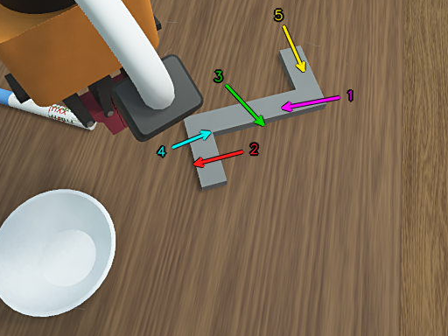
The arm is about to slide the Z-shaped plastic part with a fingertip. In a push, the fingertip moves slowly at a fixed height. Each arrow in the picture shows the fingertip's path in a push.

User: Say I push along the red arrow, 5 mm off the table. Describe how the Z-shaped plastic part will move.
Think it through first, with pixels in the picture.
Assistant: The push goes from (242, 151) to (195, 164).
In the picture, it goes mostly left.
The center of mass is at (255, 113).
The push's line passes below the center of mass.
Pushing left, below the center of mass, turns it clockwise.
Answer: It slides, and turns clockwise by about 10° (seen from above).
